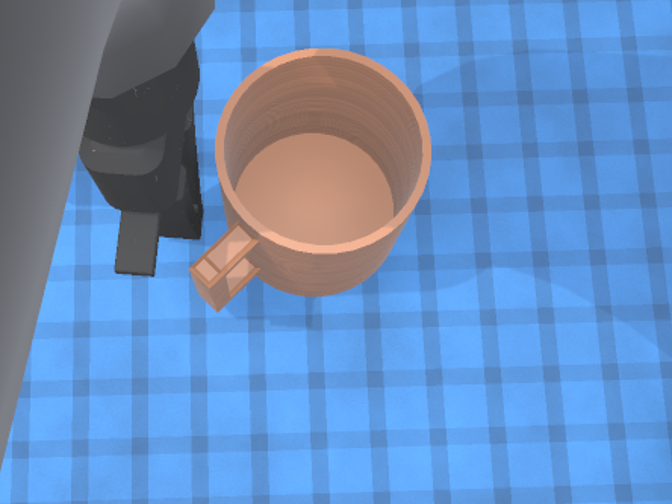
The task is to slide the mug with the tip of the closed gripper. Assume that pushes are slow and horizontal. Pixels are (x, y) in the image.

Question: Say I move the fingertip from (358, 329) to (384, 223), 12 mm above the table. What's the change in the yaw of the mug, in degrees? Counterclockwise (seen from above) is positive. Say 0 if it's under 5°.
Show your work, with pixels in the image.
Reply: In the image, it goes mostly up.
The center of mass is at (307, 197). Projected to the push's height, it's at (305, 213).
The push's line passes right of the center of mass.
Pushing up, right of the center of mass, turns it counterclockwise.
Answer: 43
